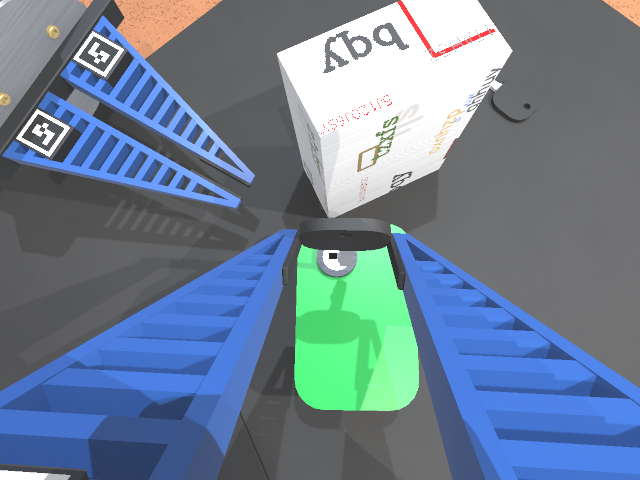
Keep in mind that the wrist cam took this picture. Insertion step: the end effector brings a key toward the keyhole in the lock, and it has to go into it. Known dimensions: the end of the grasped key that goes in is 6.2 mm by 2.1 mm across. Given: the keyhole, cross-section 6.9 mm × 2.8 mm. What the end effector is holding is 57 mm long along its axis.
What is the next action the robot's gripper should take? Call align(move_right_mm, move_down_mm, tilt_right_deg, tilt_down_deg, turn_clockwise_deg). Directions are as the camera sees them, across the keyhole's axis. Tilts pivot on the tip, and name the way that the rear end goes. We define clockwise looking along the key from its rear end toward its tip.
align(-2.7, -5.3, 0, 0, -1)
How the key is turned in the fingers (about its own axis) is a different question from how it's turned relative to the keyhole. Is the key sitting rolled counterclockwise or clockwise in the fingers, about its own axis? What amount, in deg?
Counterclockwise, 2 degrees
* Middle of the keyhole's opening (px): (336, 256)
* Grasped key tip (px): (343, 264)
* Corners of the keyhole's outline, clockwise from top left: (328, 253), (345, 253), (345, 259), (328, 259)
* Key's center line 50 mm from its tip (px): (344, 231)
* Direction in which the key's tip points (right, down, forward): [0.03, 0.22, 0.98]
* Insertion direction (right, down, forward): [0.03, 0.22, 0.98]
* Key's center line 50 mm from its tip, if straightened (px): (344, 231)
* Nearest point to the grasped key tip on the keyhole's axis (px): (336, 250)
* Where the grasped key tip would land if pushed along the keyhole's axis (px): (343, 268)
